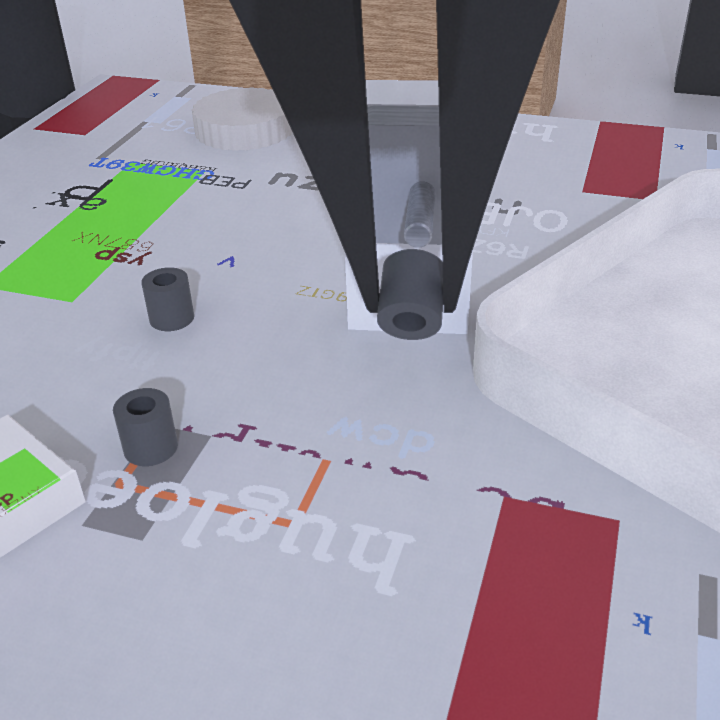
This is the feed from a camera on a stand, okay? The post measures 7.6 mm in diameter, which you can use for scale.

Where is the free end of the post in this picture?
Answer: (417, 236)

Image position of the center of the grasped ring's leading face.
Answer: (414, 268)

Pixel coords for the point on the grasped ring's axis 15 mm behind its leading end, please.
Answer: (409, 316)

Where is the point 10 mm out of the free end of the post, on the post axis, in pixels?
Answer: (415, 255)

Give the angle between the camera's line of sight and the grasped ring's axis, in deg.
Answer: 52 deg

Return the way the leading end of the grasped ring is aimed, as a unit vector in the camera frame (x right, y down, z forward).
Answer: [0.11, -0.85, 0.52]

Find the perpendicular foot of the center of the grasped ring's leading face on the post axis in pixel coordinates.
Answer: (414, 267)

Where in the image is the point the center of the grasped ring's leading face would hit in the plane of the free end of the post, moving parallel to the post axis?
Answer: (417, 236)

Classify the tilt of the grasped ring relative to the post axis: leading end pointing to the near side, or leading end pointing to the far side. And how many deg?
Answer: Near side, 20 deg

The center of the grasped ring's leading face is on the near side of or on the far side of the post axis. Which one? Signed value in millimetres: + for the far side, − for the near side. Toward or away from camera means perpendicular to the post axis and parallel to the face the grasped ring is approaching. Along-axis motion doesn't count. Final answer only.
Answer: 0
